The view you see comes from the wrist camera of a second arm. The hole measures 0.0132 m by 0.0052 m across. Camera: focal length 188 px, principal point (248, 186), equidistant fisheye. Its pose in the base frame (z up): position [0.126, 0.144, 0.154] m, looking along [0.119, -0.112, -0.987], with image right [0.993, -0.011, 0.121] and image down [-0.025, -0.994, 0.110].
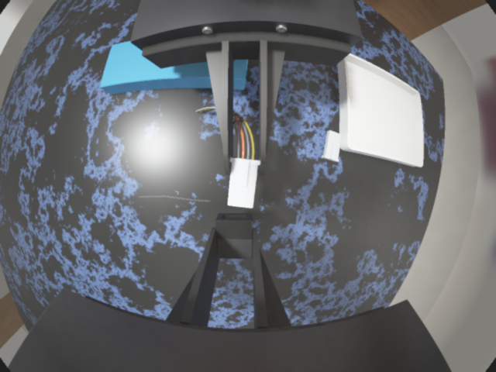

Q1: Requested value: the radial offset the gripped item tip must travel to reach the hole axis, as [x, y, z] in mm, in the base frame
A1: [-3.1, 0.2, -2.0]
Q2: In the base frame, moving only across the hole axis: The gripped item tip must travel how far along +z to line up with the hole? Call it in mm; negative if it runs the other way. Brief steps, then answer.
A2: Move right ≈ -3.2 mm, along [1.00, -0.01, 0.06]
Move farther from the camera ≈ 1.8 mm, along [0.06, 0.09, -0.99]
z: -3.2 × 0.06 + 1.8 × -0.99 = -2.0 mm
Final answer: -2.0
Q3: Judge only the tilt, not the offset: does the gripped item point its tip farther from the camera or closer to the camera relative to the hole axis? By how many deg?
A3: farther, 1°
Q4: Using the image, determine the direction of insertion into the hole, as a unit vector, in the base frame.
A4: [0.00, -1.00, -0.09]
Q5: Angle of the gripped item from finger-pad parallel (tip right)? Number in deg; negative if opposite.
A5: -6
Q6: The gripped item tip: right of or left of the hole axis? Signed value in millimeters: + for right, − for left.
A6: +3.2
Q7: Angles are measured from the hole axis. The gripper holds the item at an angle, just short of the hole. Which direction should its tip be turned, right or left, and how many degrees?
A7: Right, 6 degrees
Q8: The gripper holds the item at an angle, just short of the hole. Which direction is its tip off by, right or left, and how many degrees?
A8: Left, 6 degrees
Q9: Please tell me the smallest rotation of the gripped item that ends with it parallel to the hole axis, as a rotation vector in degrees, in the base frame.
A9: [-2, -1, 6]
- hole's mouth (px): (234, 216)
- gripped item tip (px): (240, 205)
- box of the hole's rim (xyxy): [222, 214, 246, 218]
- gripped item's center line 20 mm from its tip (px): (244, 167)
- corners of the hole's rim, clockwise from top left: (223, 214), (246, 215), (246, 218), (222, 218)
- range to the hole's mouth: 10.3 cm
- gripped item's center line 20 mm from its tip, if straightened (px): (240, 167)
